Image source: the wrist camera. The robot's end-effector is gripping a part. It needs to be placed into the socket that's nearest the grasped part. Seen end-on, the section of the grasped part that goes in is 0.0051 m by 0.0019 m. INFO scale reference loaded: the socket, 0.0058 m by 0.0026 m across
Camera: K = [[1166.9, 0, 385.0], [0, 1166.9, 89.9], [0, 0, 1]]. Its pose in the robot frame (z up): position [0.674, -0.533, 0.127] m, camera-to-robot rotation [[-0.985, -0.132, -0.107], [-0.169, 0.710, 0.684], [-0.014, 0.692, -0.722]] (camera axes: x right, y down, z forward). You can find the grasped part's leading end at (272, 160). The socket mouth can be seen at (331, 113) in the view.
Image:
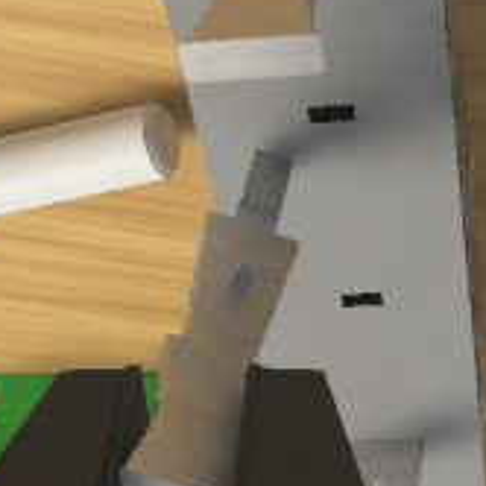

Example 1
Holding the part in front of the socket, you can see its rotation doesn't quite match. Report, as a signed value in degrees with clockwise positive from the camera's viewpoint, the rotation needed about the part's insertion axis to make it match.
-27 degrees
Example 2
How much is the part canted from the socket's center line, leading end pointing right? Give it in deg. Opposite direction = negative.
4
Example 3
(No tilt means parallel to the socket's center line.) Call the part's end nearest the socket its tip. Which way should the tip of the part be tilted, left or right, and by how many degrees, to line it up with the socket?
Left, 4 degrees
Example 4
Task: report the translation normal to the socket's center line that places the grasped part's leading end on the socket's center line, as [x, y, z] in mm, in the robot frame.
[-6.3, -8.6, -0.8]
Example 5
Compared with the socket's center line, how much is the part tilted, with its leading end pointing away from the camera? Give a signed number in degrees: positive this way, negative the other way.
-1
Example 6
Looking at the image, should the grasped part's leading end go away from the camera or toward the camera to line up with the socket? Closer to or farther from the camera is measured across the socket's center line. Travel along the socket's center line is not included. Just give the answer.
toward
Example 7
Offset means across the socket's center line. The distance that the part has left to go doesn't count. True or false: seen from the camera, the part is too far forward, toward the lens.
False
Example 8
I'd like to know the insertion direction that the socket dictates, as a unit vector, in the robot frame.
[-0.04, 0.12, -0.99]
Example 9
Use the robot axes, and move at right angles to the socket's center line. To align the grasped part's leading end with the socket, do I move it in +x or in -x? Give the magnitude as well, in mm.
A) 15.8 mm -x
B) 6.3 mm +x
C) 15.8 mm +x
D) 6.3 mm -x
D
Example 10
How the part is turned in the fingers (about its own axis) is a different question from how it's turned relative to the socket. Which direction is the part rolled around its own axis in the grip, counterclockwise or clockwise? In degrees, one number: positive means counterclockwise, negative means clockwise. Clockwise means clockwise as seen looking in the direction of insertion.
-21
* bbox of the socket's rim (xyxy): [306, 104, 355, 123]
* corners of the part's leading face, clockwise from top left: (256, 148), (293, 162), (289, 171), (251, 158)
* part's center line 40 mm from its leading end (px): (199, 415)
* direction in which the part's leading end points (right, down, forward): [0.11, -0.60, 0.80]
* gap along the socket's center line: 0.3 mm
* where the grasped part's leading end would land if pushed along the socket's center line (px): (272, 158)
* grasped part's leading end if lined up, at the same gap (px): (331, 115)
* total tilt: 5 degrees
